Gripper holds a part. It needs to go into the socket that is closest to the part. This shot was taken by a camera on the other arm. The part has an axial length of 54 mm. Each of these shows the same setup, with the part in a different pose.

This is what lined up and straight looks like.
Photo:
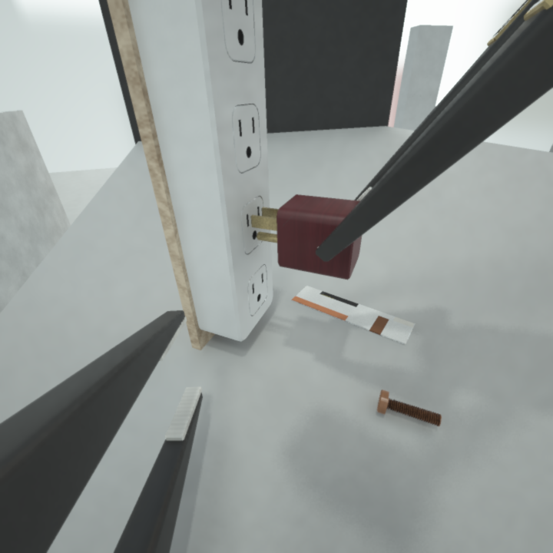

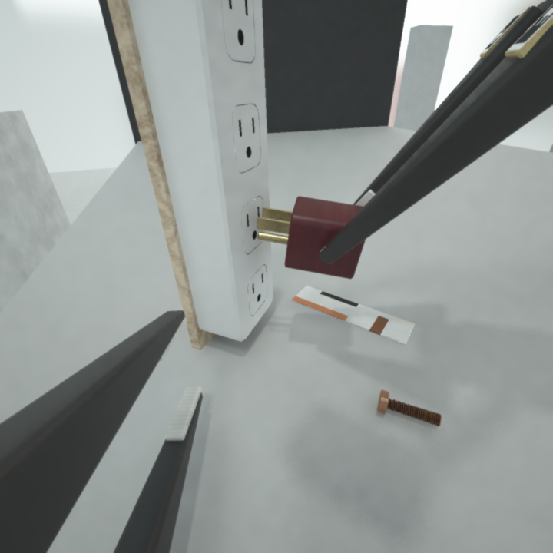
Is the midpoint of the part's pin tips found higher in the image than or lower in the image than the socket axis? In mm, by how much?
0 mm
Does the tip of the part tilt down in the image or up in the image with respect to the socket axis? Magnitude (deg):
1° up
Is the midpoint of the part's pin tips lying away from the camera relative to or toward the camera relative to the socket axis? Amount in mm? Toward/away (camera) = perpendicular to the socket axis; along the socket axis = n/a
0 mm
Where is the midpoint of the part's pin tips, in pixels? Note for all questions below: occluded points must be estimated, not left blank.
(259, 226)

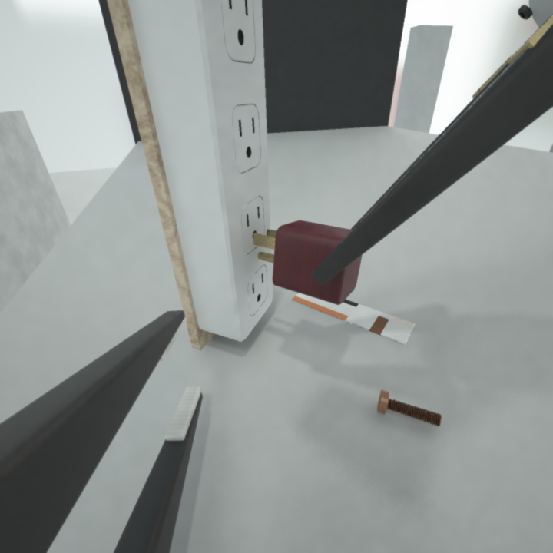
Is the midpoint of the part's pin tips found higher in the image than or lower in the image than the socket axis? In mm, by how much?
10 mm lower
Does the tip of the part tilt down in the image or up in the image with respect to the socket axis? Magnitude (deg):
3° up
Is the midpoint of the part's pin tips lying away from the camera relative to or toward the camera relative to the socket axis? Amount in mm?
5 mm away
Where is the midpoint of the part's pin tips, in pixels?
(259, 245)

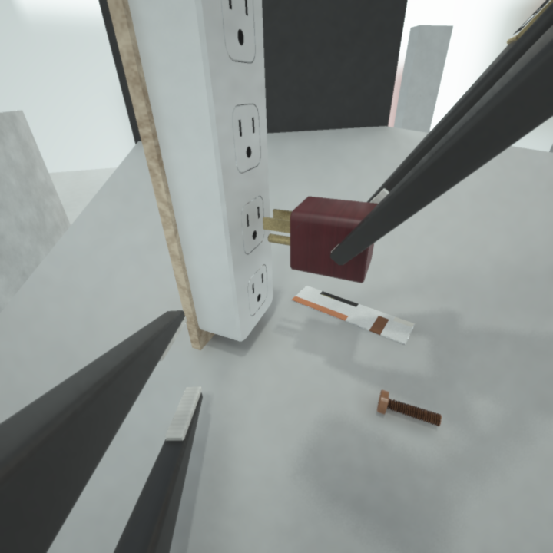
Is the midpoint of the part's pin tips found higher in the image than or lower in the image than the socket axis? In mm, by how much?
0 mm
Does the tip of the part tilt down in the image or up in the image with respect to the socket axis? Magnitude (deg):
0°
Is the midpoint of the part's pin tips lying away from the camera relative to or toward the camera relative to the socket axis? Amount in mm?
0 mm
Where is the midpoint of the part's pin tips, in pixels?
(268, 227)

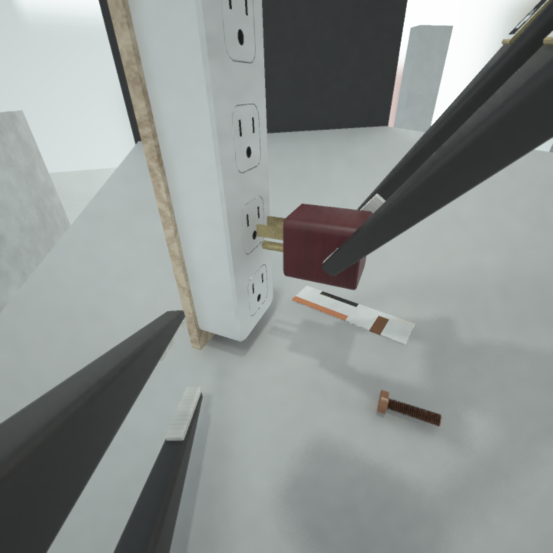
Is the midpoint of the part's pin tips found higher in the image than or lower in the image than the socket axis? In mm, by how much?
4 mm lower
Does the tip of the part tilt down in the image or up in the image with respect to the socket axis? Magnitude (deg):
0°
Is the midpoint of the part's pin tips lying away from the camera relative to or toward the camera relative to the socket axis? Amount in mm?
1 mm toward
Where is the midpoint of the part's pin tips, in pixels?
(262, 234)

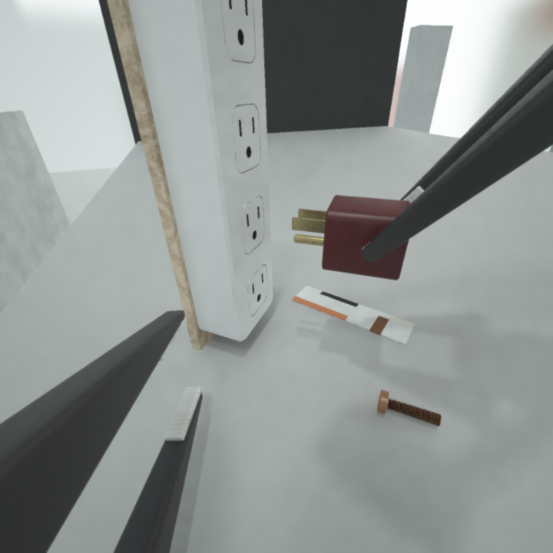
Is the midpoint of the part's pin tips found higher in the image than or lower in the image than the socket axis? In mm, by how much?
2 mm higher
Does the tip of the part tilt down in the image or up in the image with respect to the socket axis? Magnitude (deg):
2° down
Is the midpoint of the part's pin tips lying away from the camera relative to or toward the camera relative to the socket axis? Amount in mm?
2 mm away
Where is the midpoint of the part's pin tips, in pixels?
(295, 228)

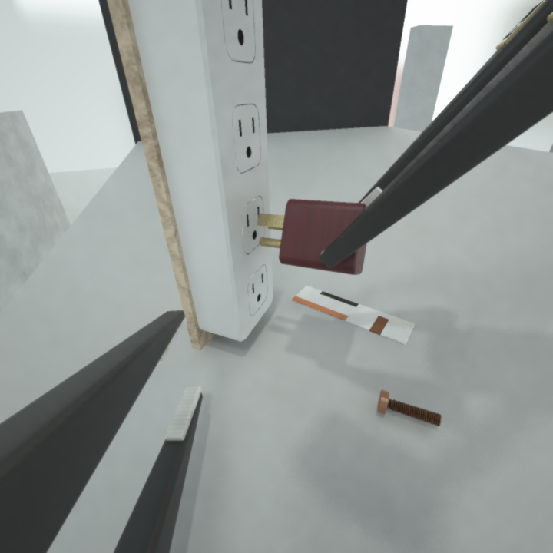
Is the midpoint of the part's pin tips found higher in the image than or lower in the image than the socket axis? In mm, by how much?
2 mm lower
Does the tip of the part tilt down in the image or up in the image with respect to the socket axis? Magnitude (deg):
2° down
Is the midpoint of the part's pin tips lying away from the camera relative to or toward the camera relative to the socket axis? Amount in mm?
1 mm away
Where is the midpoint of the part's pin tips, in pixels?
(262, 230)

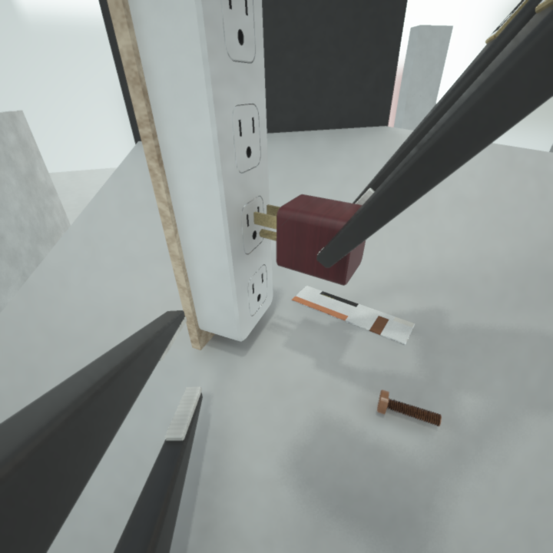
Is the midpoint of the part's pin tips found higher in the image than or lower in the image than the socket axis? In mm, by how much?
2 mm higher
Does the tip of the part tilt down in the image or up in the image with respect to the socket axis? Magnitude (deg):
5° up
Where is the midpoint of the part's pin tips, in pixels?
(260, 222)
